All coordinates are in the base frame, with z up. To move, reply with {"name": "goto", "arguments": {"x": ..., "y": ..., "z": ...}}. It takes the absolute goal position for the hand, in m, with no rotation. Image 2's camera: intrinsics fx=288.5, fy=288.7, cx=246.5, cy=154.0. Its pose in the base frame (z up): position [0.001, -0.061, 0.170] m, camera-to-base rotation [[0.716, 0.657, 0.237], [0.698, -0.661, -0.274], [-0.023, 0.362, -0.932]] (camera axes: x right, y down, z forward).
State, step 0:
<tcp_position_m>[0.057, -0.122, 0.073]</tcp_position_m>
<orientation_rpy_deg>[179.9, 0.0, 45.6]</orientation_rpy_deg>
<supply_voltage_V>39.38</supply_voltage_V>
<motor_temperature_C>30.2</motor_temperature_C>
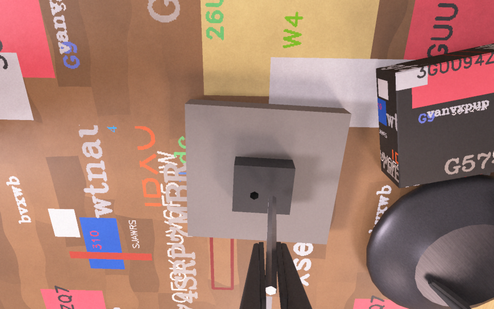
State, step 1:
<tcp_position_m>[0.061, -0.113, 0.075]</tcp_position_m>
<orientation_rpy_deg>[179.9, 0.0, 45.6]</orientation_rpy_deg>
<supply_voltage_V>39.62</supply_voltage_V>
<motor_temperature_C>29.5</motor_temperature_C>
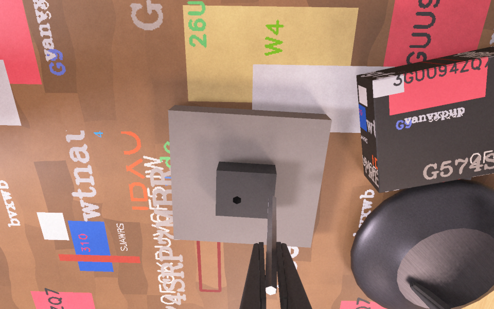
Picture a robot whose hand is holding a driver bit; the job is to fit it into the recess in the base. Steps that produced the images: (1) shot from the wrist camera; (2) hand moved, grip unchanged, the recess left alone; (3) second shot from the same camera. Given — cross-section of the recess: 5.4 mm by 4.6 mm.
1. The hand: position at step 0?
[0.057, -0.122, 0.073]

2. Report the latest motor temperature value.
29.5 C

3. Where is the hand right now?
[0.061, -0.113, 0.075]
